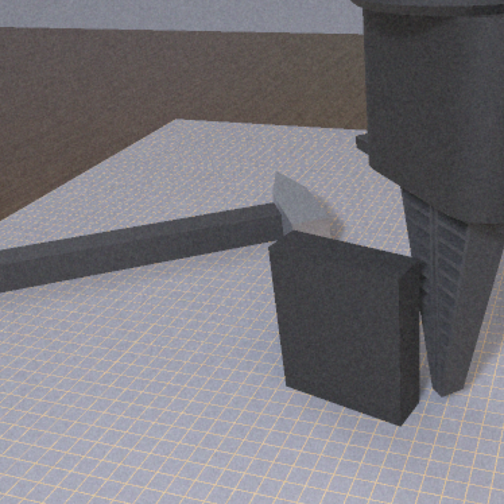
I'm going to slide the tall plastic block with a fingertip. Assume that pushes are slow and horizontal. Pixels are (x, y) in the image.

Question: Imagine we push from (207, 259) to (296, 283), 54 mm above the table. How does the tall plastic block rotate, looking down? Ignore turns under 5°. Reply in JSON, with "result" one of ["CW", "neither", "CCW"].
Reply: {"result": "neither"}

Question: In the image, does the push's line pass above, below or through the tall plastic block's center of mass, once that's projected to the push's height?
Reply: Through it

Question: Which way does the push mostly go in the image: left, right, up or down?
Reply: right
